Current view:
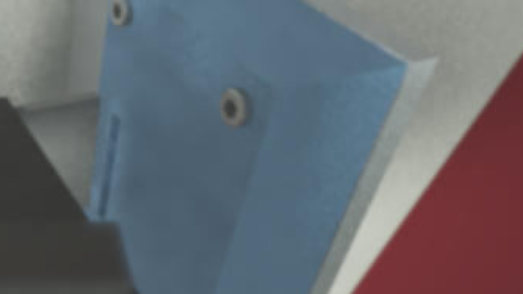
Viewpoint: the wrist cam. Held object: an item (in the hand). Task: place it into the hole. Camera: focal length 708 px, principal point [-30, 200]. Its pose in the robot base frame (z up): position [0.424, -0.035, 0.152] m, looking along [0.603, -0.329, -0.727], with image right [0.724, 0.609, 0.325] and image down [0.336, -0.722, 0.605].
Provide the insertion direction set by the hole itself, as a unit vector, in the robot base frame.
[0.76, 0.65, 0.00]
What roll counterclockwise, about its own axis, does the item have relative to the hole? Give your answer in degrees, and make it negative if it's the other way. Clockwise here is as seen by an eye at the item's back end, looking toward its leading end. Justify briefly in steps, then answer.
Across its leading end, its midline runs from [87, 204] to [98, 93]
Matched to the hole, that would run from [86, 202] to [100, 95]
So it's rolled about 3° counterclockwise
Answer: 3
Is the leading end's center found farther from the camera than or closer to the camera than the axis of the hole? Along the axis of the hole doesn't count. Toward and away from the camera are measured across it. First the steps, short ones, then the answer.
Leading end at [92, 152], hole at [108, 170]
Gap along the axis ≈ 5.1 mm
Pushed straight in, it lands at [118, 146]
Its miss has a component of 14.5 px closer to the camera
Scale that way ≈ 2.38 px/mm
Offset = 14.5 / 2.38 = 6.1 mm
Answer: Closer
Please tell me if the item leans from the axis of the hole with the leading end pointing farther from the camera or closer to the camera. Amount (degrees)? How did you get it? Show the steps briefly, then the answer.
If it were straight, the item would be seen about 65° from end-on
It's seen about 65° from end-on
Its back end leans 65 - 65 = 0°
Answer: 0°
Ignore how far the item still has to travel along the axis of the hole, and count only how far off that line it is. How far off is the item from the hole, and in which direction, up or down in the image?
4.0 mm up
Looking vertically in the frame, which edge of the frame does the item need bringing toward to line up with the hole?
The bottom edge
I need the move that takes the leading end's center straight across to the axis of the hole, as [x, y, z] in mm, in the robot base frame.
[4.5, -5.3, -2.0]
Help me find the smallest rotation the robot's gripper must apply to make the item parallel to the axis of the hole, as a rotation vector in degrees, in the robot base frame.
[0, 0, 0]
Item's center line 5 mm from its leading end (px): [67, 157]
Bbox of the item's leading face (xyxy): [85, 91, 101, 207]
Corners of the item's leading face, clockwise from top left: [96, 91], [101, 96], [90, 207], [85, 200]
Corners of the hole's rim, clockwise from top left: [112, 111], [120, 120], [104, 223], [97, 214]
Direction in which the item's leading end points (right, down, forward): [0.95, -0.21, 0.25]
